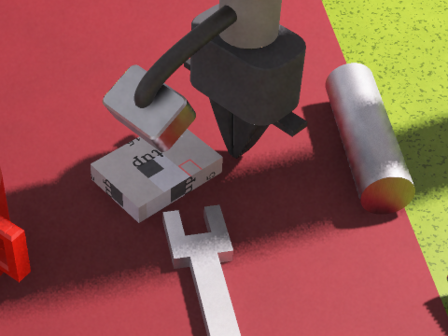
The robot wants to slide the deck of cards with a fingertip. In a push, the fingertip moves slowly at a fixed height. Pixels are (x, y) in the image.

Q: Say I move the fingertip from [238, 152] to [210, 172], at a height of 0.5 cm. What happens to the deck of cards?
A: It slides, and turns clockwise by about 10° (seen from above).

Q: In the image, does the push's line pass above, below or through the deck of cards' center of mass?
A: Below it

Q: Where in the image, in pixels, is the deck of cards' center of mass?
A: [156, 168]

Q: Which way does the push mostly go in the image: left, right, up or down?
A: left
